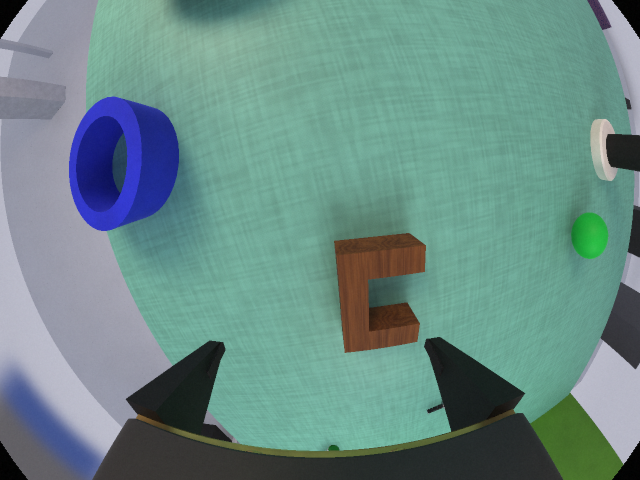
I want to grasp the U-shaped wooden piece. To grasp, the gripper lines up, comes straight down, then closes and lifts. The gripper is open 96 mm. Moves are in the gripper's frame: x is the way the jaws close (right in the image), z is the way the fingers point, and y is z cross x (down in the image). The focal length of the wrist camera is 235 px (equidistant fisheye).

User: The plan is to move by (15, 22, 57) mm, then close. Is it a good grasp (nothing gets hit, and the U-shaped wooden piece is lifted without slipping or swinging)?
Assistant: No.

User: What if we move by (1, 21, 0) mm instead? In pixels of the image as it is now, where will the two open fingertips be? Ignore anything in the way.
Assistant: (236, 374) and (418, 371)

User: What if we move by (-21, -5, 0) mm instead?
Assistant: (184, 332) and (383, 338)

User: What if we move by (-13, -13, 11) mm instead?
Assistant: (205, 309) and (398, 310)

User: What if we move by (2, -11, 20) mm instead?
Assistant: (235, 305) and (417, 302)

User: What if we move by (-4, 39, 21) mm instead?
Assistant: (244, 368) and (395, 367)

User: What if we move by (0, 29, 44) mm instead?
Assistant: (255, 335) and (394, 333)

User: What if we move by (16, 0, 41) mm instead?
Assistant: (272, 304) and (424, 298)

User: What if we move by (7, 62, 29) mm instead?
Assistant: (267, 383) and (401, 379)
